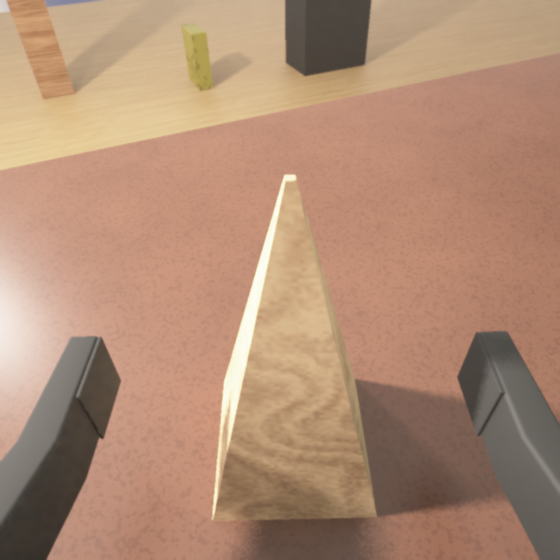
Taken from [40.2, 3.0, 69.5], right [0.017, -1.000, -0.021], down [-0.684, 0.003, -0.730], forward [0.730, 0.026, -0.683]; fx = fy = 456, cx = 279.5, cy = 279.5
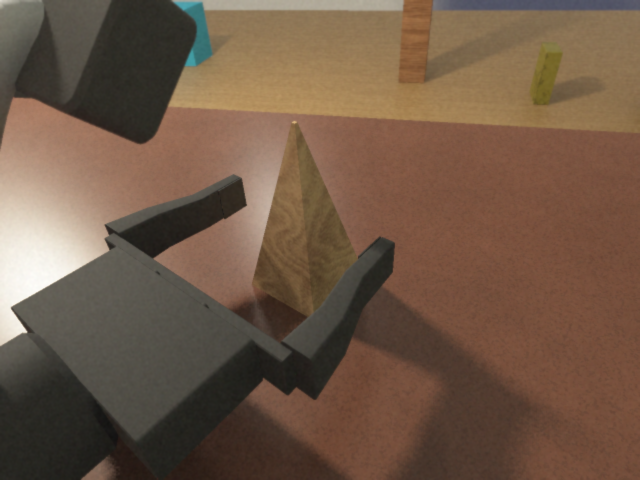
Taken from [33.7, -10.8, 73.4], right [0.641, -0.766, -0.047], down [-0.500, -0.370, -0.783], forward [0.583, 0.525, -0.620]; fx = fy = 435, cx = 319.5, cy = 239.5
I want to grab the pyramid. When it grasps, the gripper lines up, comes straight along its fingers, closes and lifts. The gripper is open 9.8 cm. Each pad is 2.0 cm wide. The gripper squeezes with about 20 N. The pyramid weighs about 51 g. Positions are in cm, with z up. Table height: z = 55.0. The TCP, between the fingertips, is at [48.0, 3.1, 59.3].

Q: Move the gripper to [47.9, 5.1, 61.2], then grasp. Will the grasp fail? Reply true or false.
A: false

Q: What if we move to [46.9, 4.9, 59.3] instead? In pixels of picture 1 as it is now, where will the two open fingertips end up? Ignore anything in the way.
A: [32, 392] and [407, 388]

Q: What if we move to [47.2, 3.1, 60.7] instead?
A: [88, 348] and [489, 343]

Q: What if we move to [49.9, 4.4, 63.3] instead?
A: [39, 198] and [433, 191]

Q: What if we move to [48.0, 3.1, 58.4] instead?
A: [120, 378] and [457, 374]

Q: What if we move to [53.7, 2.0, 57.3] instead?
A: [194, 274] and [440, 270]
